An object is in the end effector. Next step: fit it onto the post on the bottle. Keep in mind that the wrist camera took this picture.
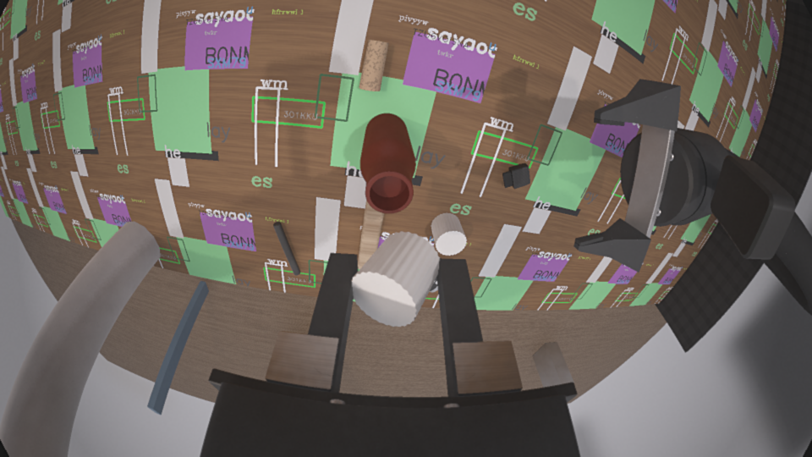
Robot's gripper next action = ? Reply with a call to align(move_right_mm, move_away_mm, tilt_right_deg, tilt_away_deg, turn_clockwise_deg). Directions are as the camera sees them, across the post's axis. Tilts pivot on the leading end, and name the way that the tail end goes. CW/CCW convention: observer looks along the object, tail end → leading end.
align(-7.7, -21.3, 27, 6, 0)
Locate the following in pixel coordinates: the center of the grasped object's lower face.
[410, 258]
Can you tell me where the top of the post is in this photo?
[389, 194]
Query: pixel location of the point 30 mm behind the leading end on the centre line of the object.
[383, 298]
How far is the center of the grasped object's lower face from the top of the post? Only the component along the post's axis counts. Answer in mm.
30 mm
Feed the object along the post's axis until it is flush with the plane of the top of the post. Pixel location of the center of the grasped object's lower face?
[406, 224]
